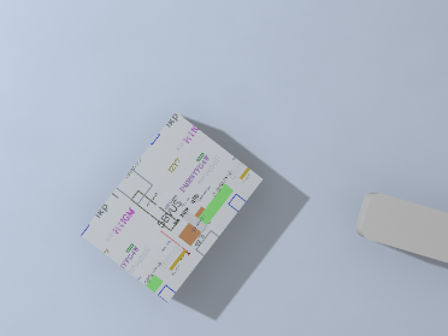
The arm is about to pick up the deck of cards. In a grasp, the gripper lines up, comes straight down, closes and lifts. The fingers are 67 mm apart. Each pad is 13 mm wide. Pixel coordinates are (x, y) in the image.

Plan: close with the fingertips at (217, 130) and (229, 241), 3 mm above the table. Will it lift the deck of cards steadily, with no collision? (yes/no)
no
